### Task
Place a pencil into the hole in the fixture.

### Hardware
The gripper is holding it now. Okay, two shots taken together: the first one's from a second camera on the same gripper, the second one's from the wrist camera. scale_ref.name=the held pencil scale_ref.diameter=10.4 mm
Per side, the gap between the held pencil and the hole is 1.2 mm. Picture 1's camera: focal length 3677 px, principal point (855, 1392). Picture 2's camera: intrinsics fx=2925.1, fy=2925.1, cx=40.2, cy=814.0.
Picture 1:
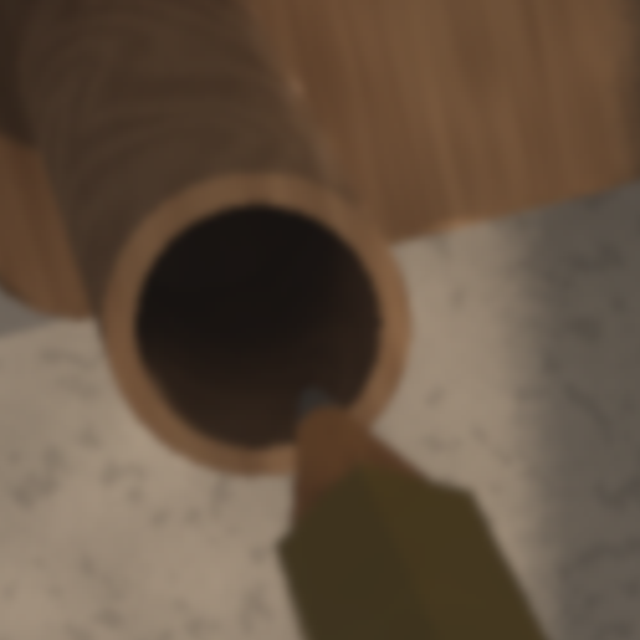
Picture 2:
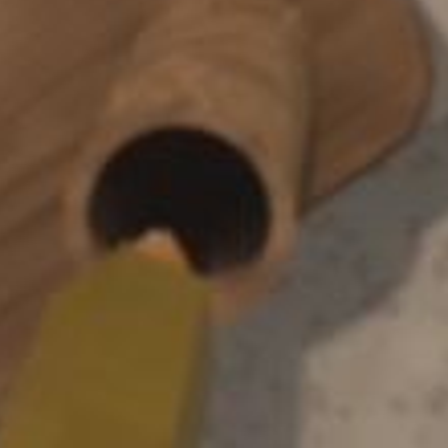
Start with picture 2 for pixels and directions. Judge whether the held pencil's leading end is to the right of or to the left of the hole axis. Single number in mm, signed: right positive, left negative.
-0.3

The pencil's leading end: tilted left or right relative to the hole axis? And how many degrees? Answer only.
0 degrees

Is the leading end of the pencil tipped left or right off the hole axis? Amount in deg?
0 degrees

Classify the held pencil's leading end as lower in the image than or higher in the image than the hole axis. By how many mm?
Higher, 1.1 mm

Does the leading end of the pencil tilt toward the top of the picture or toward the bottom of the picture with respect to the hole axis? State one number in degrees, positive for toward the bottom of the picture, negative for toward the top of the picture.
0
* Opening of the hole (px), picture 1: (259, 328)
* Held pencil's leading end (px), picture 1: (311, 398)
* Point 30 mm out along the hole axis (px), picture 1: (351, 540)
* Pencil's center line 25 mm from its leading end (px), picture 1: (395, 590)
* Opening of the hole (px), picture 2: (178, 218)
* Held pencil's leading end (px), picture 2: (163, 238)
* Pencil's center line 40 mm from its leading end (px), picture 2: (108, 419)
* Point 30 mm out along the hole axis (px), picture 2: (141, 336)
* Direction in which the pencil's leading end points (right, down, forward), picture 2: [0.11, -0.42, 0.90]
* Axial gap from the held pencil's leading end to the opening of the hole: 10.3 mm
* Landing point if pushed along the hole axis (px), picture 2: (175, 202)
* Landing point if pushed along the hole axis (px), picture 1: (281, 332)

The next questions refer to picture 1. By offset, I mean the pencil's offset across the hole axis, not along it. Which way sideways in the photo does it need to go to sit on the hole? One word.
left

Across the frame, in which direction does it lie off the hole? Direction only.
right
